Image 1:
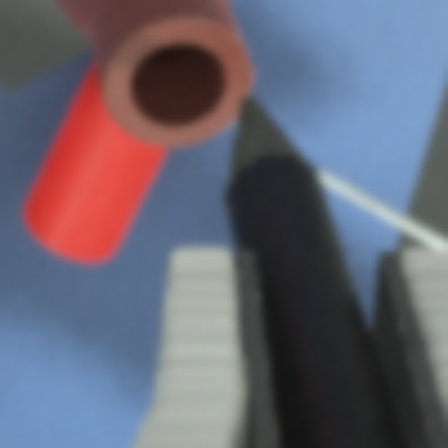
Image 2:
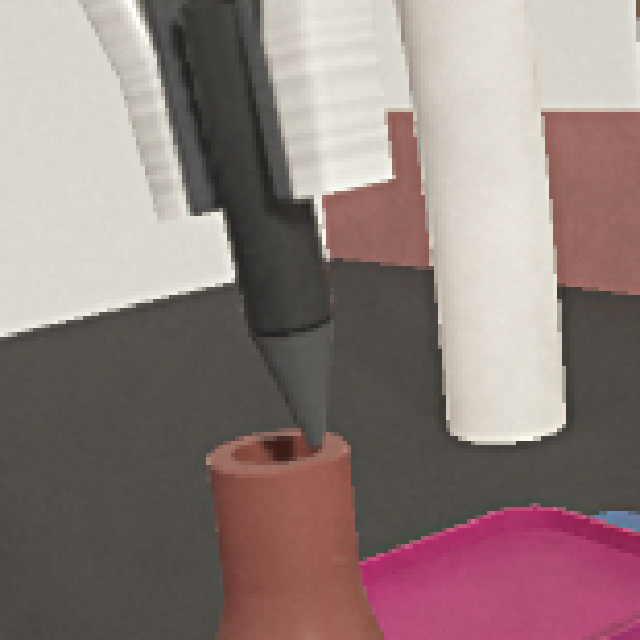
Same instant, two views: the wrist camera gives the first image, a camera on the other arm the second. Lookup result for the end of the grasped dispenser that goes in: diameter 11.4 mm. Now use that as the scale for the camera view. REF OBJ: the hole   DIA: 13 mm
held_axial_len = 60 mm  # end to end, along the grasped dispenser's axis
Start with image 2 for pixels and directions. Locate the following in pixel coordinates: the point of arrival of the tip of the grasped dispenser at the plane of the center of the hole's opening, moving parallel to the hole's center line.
(318,461)
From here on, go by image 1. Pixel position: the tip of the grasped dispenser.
(248,102)
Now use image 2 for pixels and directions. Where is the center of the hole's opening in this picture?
(277,450)
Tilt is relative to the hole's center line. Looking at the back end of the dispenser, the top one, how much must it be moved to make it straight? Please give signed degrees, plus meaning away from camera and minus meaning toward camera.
+3°
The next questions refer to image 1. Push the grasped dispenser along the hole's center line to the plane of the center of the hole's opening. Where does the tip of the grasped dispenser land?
(245,92)
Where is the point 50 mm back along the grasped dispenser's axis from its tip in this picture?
(336,426)
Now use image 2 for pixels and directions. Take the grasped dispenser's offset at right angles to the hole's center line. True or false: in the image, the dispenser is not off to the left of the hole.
True
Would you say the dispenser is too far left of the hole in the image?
No
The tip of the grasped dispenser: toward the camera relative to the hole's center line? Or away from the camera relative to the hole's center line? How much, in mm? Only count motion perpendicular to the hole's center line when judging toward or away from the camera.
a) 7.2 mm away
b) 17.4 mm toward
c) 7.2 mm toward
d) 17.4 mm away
c
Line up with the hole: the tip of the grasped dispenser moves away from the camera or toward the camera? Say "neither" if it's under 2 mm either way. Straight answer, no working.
Away
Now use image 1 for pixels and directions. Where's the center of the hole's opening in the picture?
(178,85)
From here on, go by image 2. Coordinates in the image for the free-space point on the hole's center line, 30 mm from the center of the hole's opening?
(252,236)
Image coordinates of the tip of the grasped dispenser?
(316,443)
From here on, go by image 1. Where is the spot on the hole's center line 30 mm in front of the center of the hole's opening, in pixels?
(219,230)
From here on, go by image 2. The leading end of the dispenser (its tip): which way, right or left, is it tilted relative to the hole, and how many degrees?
Right, 5°
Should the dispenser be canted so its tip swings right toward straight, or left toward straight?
Left
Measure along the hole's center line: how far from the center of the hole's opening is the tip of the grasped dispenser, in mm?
2.5 mm
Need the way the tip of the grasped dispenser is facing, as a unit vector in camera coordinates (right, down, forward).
[0.21, 0.90, 0.38]
